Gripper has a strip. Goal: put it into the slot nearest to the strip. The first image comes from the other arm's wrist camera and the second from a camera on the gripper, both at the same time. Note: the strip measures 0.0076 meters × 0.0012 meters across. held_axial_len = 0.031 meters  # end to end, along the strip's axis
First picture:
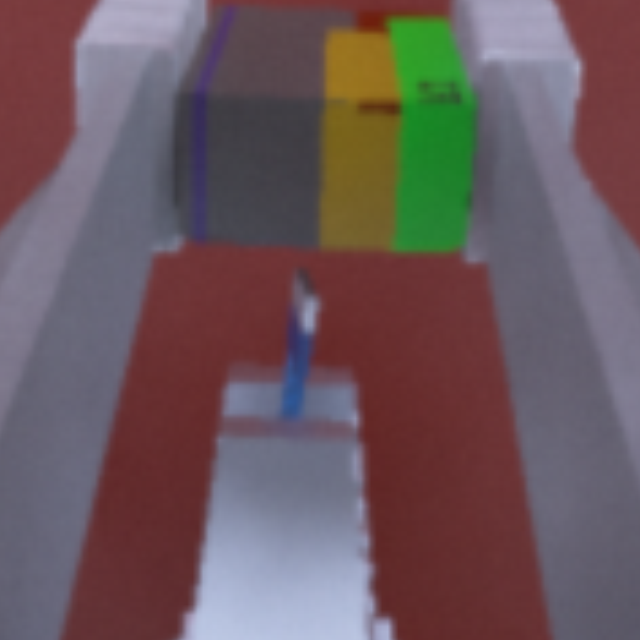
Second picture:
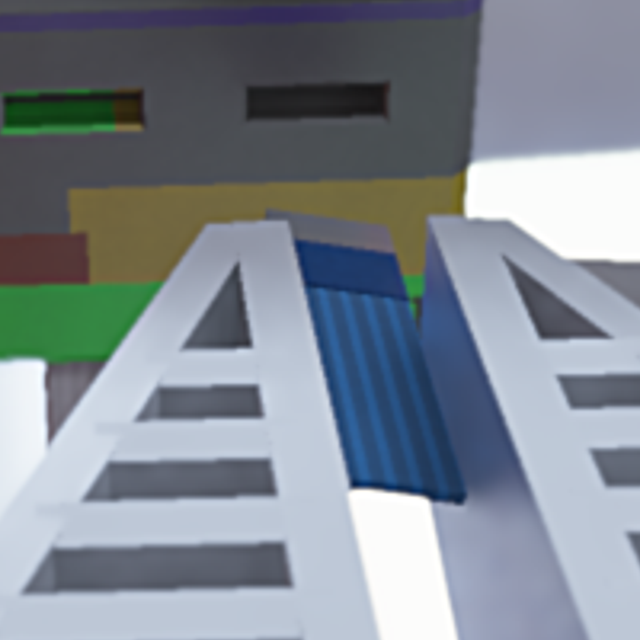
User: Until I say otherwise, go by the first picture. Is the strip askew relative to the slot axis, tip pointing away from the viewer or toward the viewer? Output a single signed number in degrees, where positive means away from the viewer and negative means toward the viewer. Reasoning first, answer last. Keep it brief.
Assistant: Tip at (306, 282)
10 mm back along its center line: (296, 361)
If it were straight, that would be at (304, 362)
The difference has a component of 0.3 px away from the viewer
At about 4.37 px/mm, that's 0.3 / 4.37 = 0.1 mm
Its back end leans asin(0.1 / 10) = 1° that way, so its tip points toward the viewer
Final answer: -1

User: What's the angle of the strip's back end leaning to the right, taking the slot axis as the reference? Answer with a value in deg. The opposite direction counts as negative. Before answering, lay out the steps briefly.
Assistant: Tip at (306, 282)
10 mm back along its center line: (296, 361)
If it were straight, that would be at (304, 362)
The difference has a component of 7.3 px to the left
At about 9.06 px/mm, that's 7.3 / 9.06 = 0.8 mm
Its back end leans asin(0.8 / 10) = 5° that way, so its tip points to the right
Final answer: -5

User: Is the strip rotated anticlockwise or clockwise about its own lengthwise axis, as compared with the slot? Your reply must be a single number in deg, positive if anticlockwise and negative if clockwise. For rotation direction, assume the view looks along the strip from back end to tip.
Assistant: -11

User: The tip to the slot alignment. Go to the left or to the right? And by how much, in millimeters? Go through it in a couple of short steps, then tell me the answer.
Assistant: Tip at (306, 282), slot at (267, 211)
Gap along the axis ≈ 8.3 mm
Pushed straight in, it lands at (308, 212)
Its miss has a component of 40.7 px to the right
Scale that way ≈ 9.48 px/mm
Offset = 40.7 / 9.48 = 4.3 mm
Final answer: 4.3 mm left

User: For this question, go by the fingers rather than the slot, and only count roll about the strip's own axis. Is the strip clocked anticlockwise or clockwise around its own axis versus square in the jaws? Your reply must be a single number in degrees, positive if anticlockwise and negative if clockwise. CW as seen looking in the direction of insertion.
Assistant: -11

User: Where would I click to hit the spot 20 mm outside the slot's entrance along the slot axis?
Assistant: (264, 374)

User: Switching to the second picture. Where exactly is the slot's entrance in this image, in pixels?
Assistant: (315, 103)

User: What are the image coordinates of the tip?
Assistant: (325, 225)

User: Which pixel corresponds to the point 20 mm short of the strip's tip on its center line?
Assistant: (363, 379)

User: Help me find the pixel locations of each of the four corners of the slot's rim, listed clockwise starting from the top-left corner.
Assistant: (246, 89), (385, 84), (383, 118), (246, 122)

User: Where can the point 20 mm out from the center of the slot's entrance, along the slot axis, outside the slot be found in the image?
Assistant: (350, 259)

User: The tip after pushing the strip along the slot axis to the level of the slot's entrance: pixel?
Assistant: (312, 164)

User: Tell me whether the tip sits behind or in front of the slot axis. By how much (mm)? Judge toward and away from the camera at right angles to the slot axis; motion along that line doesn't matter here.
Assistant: 4.2 mm behind

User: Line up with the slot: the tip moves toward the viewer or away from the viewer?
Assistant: Toward
